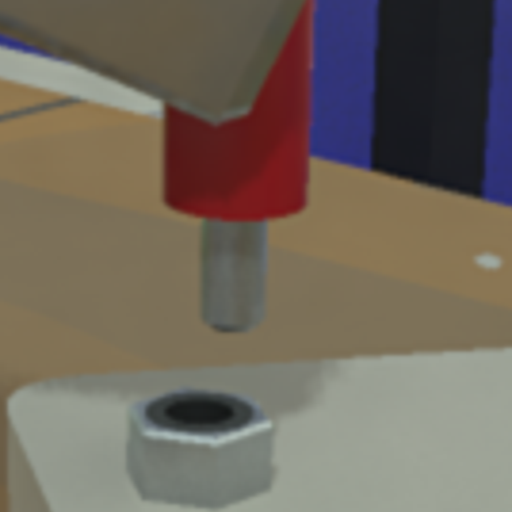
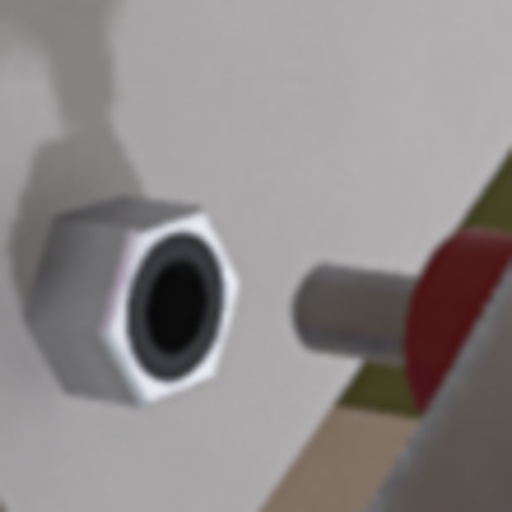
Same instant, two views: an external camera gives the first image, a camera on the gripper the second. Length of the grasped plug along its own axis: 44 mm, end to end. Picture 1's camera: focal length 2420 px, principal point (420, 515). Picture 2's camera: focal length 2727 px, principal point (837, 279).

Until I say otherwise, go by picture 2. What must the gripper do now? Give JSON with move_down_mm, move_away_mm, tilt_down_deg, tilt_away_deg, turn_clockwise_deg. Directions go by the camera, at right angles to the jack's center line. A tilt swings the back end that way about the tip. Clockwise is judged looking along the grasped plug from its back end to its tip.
{"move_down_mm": 1.3, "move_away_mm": -2.4, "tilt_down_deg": 0, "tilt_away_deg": 0, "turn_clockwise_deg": 0}
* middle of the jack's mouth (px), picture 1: (199, 412)
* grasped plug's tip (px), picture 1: (232, 325)
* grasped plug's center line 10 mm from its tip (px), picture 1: (234, 211)
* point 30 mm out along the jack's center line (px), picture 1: (205, 67)
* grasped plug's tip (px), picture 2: (309, 306)
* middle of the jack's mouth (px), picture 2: (176, 306)
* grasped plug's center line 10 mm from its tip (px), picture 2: (447, 326)
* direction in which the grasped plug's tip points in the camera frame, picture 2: [-0.90, -0.12, 0.42]
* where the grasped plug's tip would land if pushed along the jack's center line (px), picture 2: (203, 290)
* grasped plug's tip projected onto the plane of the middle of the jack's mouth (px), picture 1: (230, 414)
